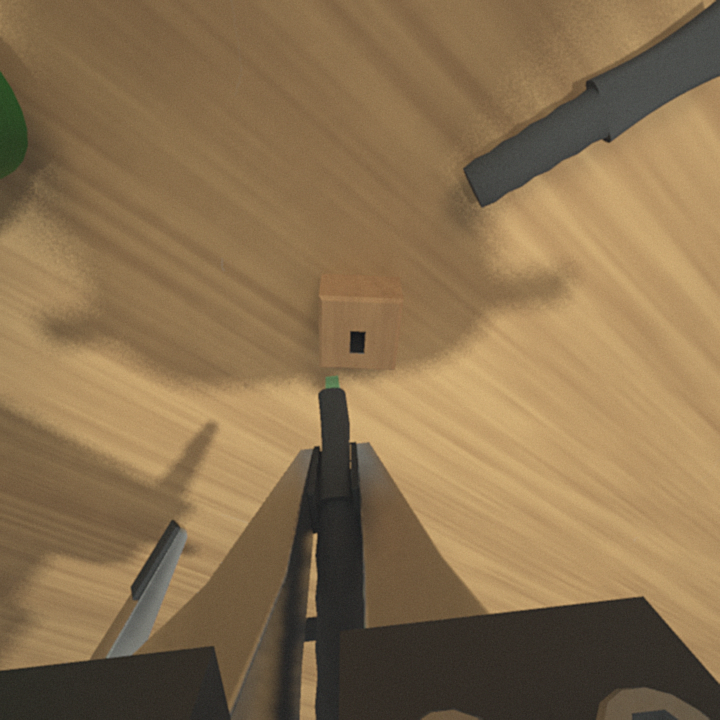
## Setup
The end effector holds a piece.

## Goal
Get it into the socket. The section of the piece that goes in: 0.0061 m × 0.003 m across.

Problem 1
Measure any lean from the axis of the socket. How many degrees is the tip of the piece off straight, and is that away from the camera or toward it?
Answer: 4°, toward the camera
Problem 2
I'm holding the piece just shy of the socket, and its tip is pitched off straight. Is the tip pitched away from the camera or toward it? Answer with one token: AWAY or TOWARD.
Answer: TOWARD
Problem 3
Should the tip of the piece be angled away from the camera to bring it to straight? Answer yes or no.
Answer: yes
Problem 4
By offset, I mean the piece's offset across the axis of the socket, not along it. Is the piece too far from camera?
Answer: No
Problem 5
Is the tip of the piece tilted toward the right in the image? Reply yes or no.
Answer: no
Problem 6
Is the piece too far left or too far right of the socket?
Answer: left
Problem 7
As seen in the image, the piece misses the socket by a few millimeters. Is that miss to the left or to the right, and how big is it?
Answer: To the left, 5.7 mm
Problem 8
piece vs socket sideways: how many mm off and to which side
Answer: 5.7 mm, left
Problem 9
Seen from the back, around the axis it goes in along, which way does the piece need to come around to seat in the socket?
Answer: Clockwise
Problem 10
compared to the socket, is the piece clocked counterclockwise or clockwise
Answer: counterclockwise
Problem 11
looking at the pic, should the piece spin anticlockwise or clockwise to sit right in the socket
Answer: clockwise
